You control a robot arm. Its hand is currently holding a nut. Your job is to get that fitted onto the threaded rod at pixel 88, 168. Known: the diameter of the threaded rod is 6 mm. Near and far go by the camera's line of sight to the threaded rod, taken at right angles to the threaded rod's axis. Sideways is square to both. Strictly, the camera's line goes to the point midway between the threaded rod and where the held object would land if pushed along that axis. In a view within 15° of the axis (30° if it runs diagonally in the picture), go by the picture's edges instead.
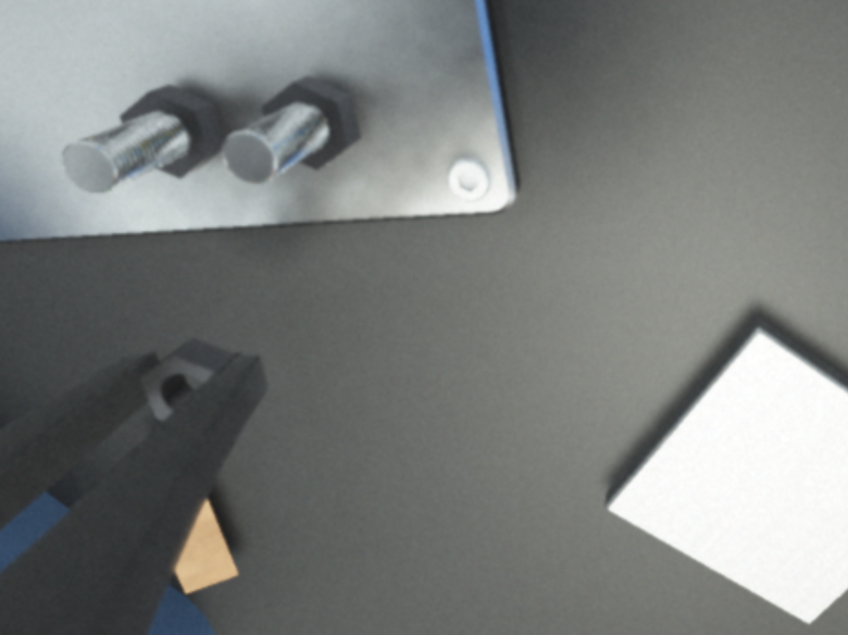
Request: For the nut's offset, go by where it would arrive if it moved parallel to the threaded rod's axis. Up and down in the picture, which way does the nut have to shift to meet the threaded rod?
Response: Up
